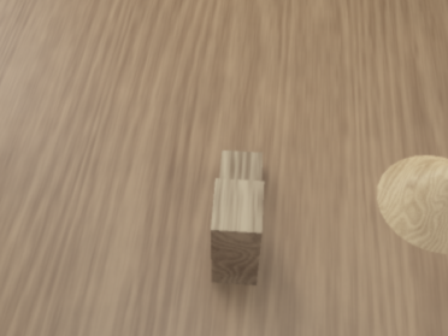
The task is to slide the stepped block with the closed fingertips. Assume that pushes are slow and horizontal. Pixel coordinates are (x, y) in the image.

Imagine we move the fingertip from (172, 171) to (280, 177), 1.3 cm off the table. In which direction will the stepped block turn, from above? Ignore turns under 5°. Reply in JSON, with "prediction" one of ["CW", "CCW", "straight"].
{"prediction": "CW"}
